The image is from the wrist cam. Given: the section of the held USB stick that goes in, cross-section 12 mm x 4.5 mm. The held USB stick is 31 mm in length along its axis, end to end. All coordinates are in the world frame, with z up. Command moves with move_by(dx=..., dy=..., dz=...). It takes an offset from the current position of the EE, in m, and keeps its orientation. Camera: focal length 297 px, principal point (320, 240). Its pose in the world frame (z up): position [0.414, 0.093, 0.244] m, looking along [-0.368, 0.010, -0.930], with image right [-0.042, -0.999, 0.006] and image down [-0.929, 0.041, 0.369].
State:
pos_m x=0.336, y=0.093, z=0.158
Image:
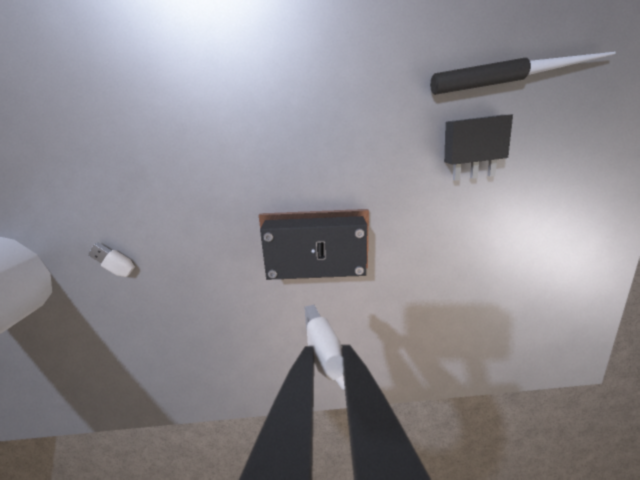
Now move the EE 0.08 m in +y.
move_by(dx=0.000, dy=0.080, dz=0.000)
